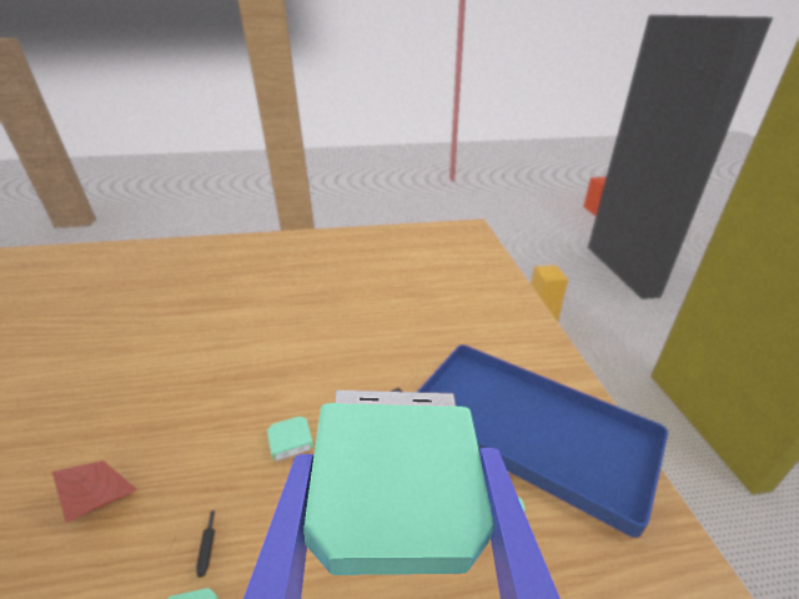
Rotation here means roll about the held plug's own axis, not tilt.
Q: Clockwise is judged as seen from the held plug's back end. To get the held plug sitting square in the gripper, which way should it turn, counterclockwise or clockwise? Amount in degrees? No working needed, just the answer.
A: Counterclockwise, 5.8°
